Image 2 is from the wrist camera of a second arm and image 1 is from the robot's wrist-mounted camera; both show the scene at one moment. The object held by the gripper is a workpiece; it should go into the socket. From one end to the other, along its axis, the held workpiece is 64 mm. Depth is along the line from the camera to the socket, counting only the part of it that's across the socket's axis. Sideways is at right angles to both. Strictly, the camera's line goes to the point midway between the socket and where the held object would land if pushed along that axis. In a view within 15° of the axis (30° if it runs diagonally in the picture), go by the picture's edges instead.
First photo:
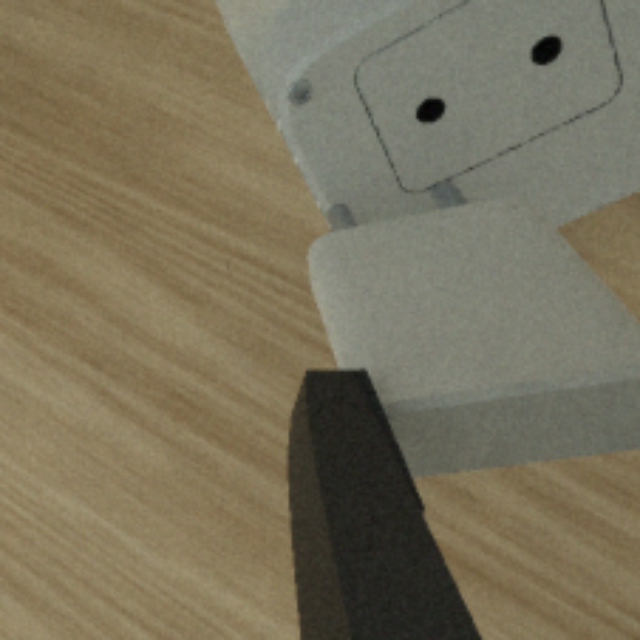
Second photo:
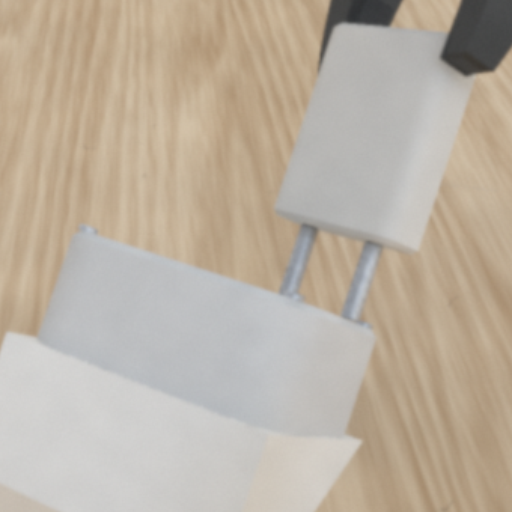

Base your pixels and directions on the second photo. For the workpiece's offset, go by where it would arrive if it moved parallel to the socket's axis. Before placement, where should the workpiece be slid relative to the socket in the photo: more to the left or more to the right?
It should be slid more to the left.
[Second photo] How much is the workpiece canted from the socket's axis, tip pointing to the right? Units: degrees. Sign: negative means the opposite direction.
0
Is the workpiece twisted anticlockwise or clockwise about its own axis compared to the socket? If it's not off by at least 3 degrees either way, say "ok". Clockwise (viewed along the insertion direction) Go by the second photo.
clockwise
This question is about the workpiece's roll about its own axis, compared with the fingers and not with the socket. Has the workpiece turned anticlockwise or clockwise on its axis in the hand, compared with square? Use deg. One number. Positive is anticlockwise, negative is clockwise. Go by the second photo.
17
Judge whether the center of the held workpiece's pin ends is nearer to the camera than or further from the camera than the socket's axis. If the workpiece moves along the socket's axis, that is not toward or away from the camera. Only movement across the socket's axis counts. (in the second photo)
further
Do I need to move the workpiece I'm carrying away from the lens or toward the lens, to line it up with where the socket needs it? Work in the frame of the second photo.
I need to move it toward the lens.
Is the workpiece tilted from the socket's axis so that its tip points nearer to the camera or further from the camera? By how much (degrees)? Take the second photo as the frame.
further, 2 degrees
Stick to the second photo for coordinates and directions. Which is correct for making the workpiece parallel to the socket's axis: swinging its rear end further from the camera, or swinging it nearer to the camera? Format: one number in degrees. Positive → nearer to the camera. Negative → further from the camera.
-2
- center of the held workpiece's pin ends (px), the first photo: (389, 201)
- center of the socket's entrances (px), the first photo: (487, 81)
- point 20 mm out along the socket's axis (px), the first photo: (536, 127)
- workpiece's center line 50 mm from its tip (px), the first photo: (481, 361)
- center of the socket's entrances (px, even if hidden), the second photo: (210, 274)
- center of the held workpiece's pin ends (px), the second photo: (316, 308)
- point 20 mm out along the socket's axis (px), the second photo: (238, 189)
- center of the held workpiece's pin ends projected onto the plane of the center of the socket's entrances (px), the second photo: (316, 310)
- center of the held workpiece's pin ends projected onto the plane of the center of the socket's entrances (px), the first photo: (388, 200)
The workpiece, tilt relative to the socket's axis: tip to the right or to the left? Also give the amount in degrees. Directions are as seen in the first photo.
0 degrees
